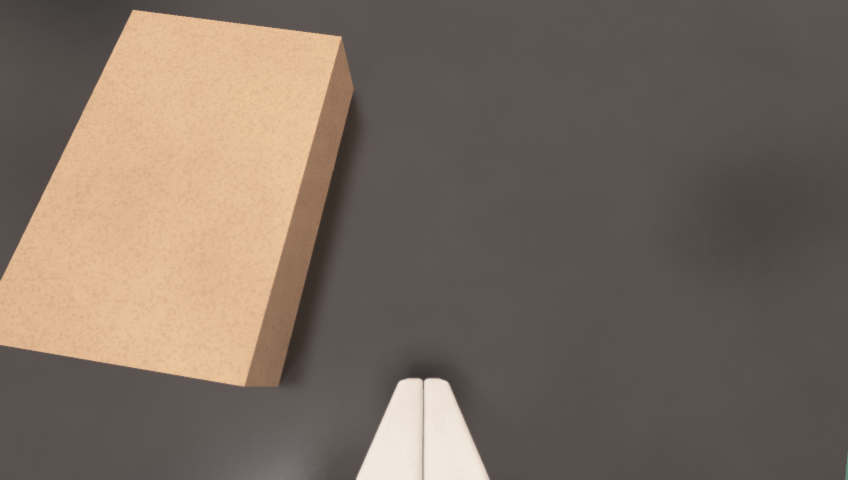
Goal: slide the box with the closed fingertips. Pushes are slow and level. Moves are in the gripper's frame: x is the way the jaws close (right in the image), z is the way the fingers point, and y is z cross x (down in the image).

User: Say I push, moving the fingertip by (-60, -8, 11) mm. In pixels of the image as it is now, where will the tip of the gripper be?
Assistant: (215, 334)

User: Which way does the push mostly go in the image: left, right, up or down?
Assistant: left

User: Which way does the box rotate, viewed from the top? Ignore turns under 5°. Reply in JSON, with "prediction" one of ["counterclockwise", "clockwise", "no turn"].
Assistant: {"prediction": "clockwise"}
